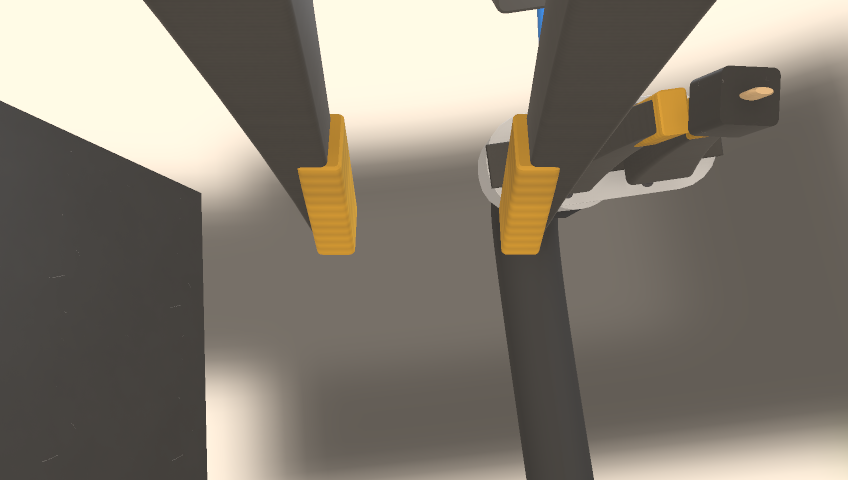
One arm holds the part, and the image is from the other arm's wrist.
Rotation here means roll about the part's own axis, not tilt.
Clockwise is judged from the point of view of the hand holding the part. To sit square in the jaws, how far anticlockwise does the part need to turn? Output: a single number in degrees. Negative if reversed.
-10

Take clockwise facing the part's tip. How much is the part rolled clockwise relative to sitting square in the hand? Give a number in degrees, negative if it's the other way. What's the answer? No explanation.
10

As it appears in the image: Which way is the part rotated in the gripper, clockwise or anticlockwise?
Clockwise

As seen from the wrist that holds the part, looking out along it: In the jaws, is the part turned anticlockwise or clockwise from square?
Anticlockwise

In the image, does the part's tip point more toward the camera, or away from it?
Toward
